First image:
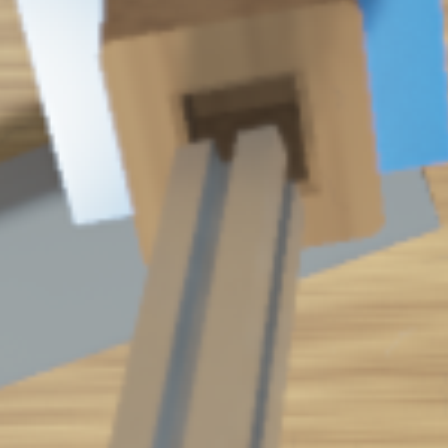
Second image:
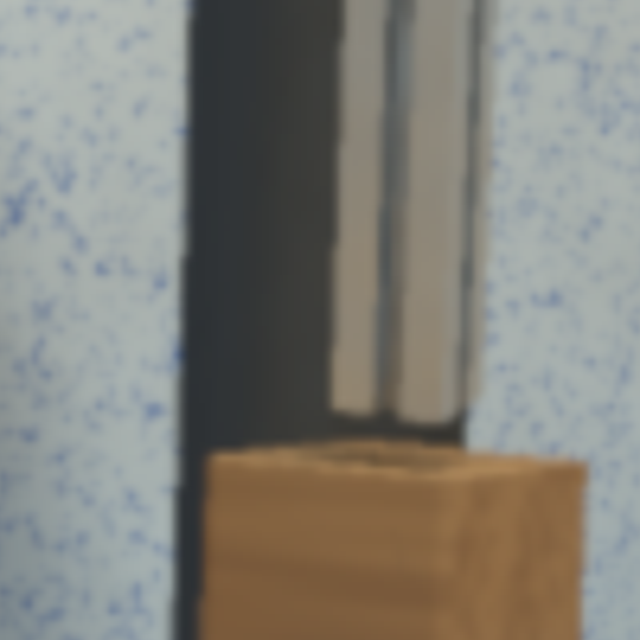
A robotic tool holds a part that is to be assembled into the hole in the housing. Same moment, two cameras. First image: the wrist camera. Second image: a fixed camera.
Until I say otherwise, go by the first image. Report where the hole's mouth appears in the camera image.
[246, 144]

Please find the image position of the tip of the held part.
[241, 179]

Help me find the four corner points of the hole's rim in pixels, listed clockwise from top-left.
[179, 100], [295, 80], [310, 185], [200, 204]

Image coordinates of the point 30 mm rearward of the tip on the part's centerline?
[206, 387]

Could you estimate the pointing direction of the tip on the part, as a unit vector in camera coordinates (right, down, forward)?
[0.10, -0.71, 0.69]

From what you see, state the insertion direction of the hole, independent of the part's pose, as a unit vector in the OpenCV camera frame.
[-0.04, -0.63, 0.78]

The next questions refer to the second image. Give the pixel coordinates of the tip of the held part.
[408, 403]

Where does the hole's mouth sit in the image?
[400, 459]

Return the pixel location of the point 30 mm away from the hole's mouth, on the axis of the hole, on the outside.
[412, 115]

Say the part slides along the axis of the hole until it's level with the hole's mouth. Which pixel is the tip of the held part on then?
[406, 461]

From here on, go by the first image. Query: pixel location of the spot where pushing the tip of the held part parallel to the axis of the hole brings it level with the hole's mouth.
[239, 155]

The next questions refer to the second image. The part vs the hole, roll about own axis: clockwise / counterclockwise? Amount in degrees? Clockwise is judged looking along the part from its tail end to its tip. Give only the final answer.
counterclockwise, 9 degrees

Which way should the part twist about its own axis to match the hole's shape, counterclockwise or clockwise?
clockwise

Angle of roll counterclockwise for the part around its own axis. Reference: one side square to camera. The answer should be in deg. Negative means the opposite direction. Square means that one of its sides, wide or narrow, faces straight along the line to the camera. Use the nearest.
-22

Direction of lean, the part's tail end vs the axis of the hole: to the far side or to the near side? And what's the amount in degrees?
near side, 10 degrees

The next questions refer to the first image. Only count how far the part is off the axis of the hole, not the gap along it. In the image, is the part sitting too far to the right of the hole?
No

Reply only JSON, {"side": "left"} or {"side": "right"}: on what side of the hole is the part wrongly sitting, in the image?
{"side": "left"}
